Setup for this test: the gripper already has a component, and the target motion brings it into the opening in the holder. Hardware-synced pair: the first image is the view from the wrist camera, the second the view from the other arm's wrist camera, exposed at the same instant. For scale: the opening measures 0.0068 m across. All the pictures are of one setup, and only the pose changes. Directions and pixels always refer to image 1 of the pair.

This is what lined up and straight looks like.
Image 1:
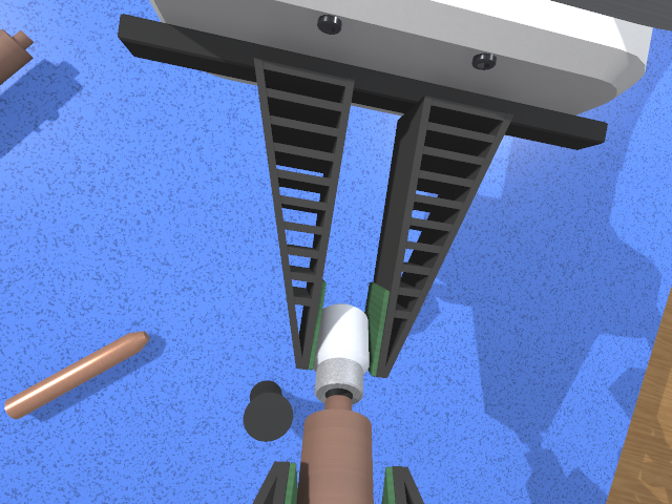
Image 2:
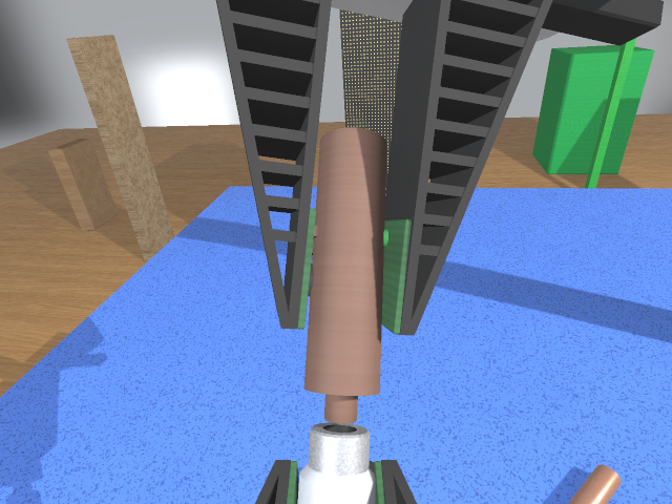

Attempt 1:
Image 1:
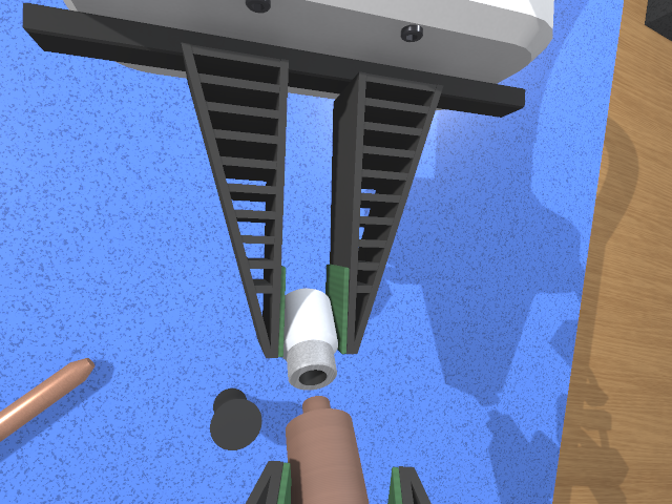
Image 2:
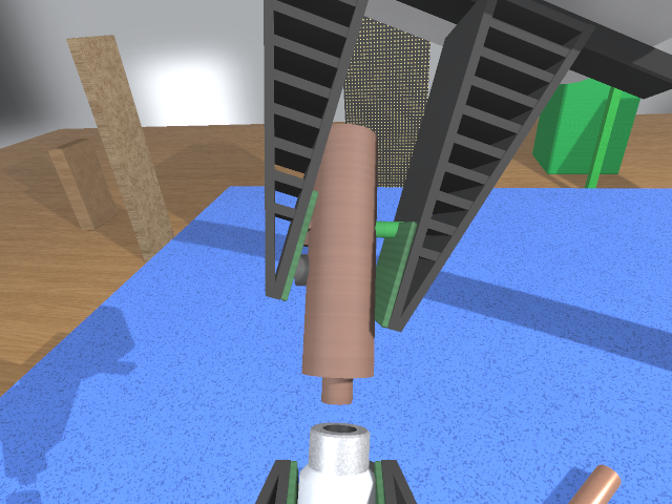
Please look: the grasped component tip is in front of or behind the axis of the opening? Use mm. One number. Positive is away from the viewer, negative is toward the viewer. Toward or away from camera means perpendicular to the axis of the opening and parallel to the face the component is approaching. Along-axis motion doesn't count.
3.9

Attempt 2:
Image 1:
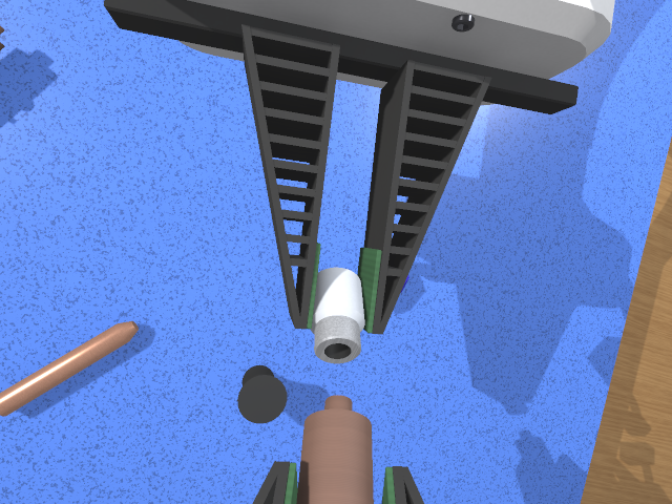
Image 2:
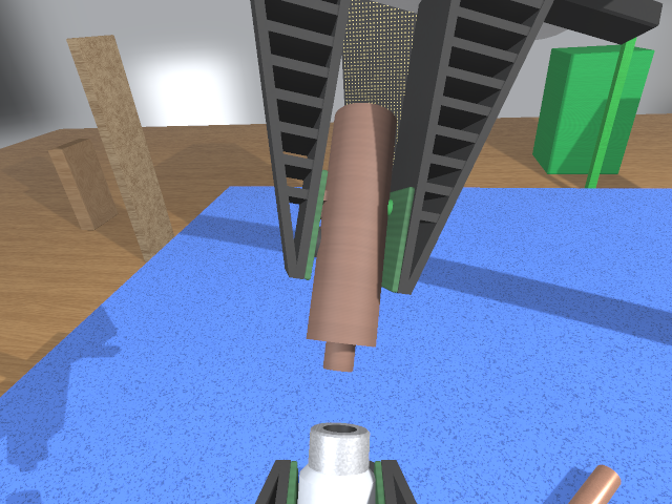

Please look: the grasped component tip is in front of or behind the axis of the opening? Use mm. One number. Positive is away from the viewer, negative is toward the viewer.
4.8

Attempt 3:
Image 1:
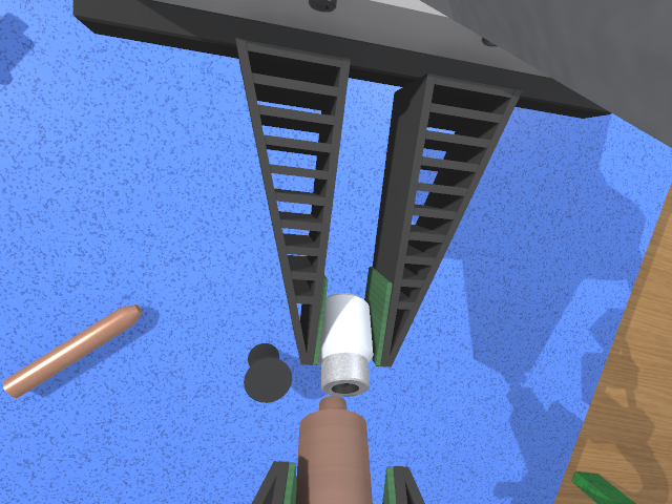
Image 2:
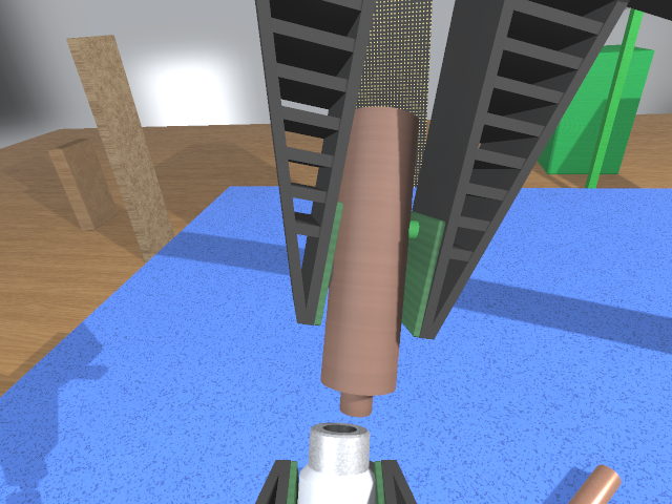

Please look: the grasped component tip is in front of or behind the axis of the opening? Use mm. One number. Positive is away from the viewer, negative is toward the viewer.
0.2

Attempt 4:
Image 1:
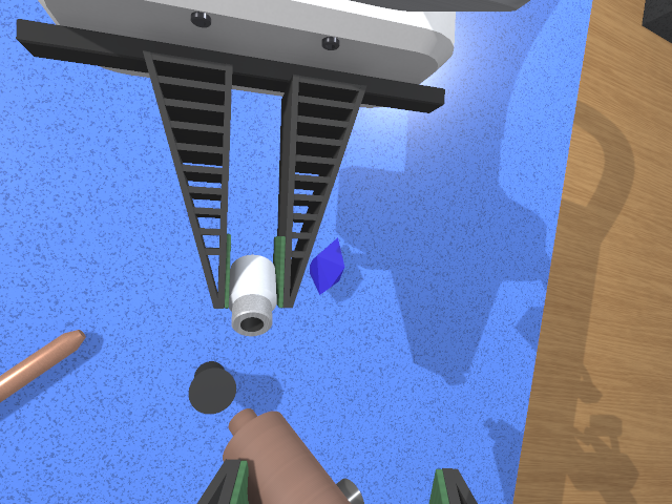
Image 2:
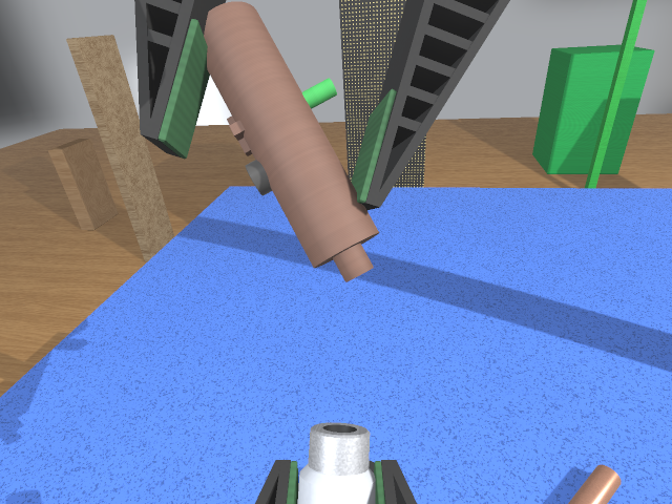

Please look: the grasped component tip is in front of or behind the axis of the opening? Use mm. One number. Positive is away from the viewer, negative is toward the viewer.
-3.7

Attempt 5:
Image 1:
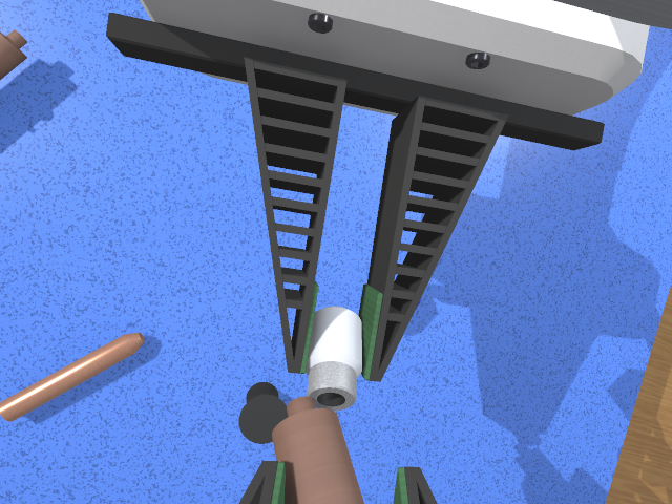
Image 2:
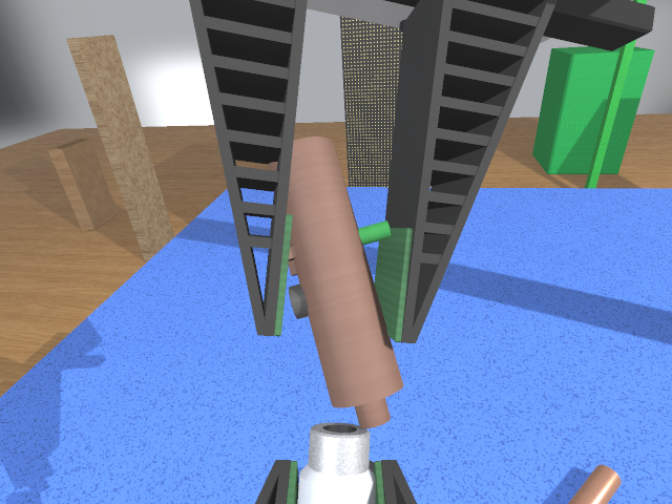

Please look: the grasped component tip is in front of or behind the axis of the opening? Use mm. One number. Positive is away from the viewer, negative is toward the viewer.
0.9
